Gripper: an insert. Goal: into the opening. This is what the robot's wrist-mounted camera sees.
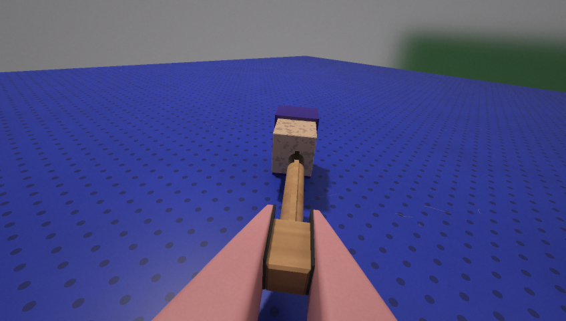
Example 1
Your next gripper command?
It's lined up and straight, so push it straight in.
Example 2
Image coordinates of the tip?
(295, 169)
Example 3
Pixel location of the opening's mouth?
(296, 160)
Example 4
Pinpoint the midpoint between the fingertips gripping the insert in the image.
(291, 221)
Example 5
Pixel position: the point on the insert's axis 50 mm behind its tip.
(290, 229)
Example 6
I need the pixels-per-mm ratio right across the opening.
1.5
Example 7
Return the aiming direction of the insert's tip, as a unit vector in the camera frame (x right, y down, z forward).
[0.09, -0.50, 0.86]
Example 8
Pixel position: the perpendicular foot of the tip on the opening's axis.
(295, 169)
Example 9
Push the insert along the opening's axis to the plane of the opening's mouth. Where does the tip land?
(296, 160)
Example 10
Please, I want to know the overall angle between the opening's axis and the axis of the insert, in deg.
0 deg
